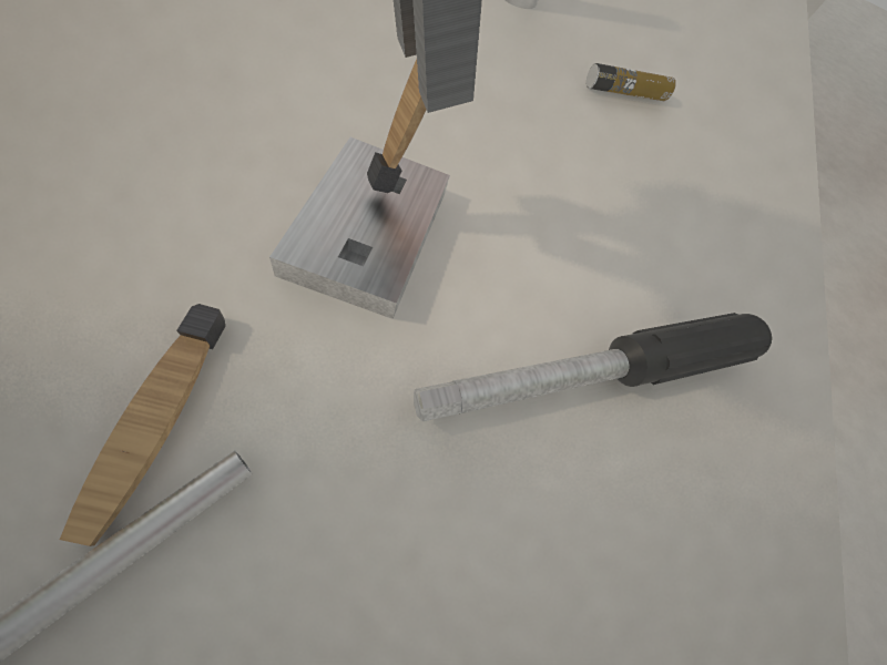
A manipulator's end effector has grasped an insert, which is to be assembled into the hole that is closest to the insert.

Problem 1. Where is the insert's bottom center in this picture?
(378, 186)

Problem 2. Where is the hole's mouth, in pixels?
(392, 182)

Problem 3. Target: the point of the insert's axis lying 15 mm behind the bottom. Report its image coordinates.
(397, 140)

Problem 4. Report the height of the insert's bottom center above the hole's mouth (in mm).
3.5

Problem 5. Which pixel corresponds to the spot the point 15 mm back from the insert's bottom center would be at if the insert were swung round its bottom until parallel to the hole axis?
(381, 142)

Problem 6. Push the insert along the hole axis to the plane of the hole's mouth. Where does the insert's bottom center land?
(377, 195)

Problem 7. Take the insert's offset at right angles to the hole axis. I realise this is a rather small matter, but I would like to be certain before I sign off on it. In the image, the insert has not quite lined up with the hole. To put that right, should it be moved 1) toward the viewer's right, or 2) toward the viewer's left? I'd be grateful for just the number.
1

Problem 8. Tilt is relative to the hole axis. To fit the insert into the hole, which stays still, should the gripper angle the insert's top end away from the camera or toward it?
Angle the top end 15 degrees toward the camera.

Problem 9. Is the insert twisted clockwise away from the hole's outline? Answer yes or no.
No

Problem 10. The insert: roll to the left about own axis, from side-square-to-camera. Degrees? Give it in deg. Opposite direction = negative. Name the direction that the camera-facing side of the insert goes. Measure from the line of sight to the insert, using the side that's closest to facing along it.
-30

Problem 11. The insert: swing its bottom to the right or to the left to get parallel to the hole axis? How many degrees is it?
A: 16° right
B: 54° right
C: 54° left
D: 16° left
A

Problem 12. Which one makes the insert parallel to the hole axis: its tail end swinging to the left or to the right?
Left

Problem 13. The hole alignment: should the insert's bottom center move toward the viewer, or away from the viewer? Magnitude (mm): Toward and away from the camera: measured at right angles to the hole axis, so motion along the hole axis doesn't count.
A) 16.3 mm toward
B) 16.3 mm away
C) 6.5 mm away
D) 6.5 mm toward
C

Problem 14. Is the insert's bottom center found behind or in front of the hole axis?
In front
